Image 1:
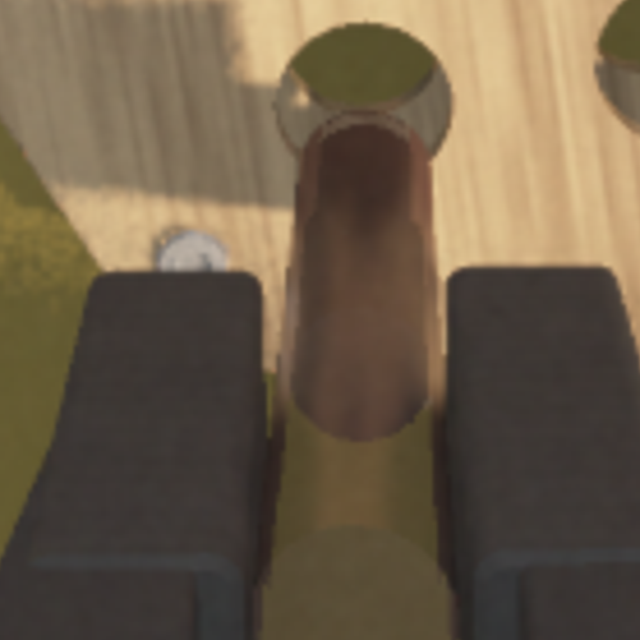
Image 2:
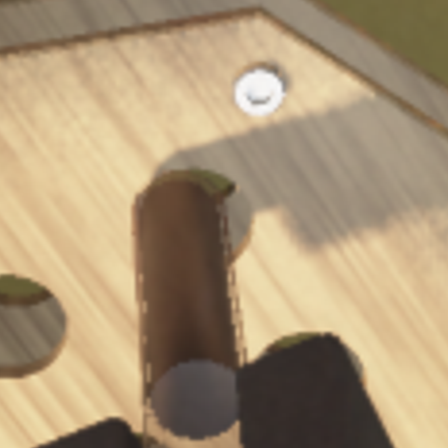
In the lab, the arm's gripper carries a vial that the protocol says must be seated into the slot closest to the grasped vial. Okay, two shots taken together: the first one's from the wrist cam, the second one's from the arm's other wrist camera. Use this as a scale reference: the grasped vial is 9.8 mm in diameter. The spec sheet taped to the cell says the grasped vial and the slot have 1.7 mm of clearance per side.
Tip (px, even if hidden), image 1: (364,169)
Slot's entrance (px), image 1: (364,106)
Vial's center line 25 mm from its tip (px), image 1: (361,317)
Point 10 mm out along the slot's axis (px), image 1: (365,160)
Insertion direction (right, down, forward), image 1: [0.01, -0.21, 0.98]
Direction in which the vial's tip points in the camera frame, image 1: [0.03, -0.17, 0.98]
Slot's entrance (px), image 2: (192,223)
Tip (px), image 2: (178,206)
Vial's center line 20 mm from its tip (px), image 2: (189,317)
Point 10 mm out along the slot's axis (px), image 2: (194,273)
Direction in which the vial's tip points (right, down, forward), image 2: [-0.04, -0.36, 0.93]
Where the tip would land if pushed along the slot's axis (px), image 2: (177,194)
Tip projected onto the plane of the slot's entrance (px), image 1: (364,155)
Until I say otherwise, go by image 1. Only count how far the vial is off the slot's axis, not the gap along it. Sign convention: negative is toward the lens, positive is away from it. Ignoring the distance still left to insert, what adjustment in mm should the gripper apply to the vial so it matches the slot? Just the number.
-4
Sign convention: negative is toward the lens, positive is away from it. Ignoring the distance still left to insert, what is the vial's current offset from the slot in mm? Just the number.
4
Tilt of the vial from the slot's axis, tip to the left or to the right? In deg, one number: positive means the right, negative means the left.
1
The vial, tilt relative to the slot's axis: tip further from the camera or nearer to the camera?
Further
